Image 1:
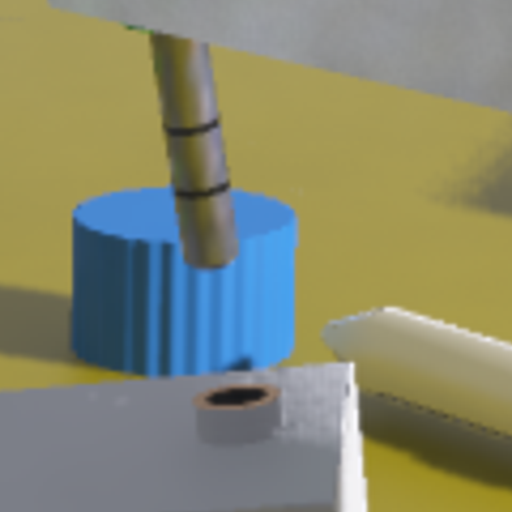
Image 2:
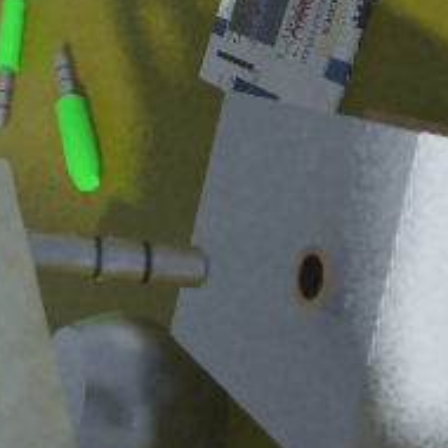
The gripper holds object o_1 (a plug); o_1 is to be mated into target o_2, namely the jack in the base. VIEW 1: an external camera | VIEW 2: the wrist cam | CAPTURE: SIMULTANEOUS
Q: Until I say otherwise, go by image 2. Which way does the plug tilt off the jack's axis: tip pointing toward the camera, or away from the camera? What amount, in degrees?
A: toward, 3°
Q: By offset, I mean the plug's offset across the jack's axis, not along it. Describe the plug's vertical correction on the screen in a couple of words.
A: Move it up
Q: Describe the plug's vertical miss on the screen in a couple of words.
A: Too far down
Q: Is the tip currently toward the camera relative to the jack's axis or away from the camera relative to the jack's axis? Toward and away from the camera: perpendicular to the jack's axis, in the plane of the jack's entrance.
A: away
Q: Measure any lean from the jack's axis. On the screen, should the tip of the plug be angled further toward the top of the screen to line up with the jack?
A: No
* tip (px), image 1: (212, 262)
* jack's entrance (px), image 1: (236, 396)
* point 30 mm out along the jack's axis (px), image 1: (211, 139)
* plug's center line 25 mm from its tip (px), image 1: (181, 54)
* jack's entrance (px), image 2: (310, 276)
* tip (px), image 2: (203, 267)
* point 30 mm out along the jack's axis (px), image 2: (124, 236)
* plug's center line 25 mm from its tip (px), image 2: (42, 252)
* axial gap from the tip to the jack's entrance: 16 mm
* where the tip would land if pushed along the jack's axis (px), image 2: (304, 289)
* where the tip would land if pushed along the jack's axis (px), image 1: (226, 403)
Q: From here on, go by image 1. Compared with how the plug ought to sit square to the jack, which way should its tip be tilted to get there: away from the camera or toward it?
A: Toward it
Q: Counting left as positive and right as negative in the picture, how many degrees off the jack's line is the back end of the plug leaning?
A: 3°
